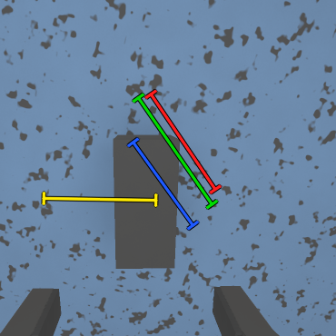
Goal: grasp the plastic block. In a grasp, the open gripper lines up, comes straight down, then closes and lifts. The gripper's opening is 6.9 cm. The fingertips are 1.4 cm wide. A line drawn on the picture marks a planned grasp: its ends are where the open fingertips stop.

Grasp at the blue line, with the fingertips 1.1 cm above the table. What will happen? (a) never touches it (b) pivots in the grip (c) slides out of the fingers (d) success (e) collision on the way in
e
